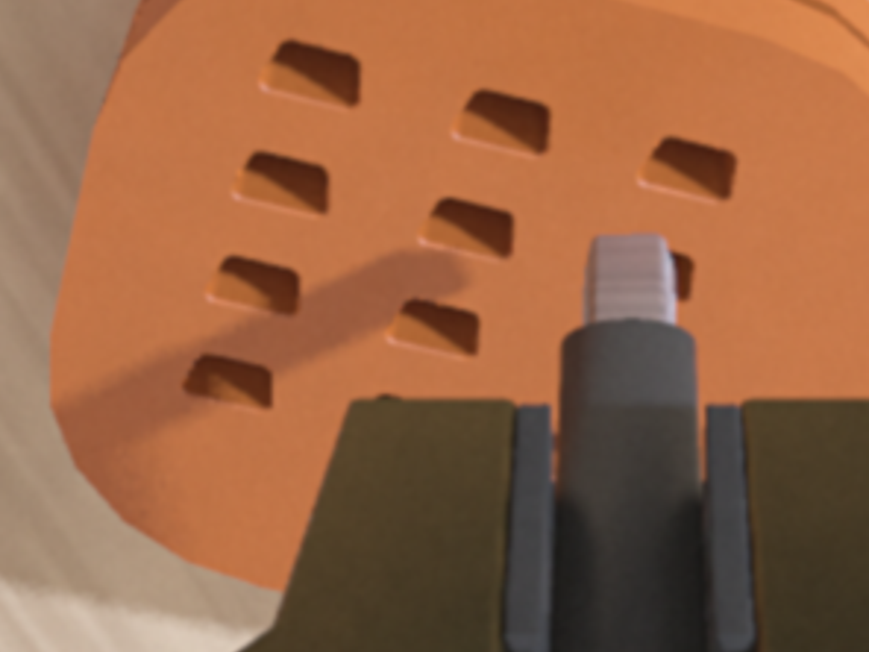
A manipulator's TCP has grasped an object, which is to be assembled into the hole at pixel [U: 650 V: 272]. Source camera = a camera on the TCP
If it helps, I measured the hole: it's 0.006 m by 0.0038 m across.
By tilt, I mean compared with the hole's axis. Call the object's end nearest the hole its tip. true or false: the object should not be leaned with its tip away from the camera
false
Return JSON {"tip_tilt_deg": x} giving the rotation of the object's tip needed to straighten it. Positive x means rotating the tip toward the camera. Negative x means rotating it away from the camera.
{"tip_tilt_deg": -3}
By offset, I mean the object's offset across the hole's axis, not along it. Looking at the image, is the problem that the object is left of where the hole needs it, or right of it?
It's left of it.
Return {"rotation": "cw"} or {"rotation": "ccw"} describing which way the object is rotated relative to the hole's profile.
{"rotation": "ccw"}
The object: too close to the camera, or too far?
Too close
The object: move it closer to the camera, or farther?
Farther
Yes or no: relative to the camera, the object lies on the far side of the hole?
No
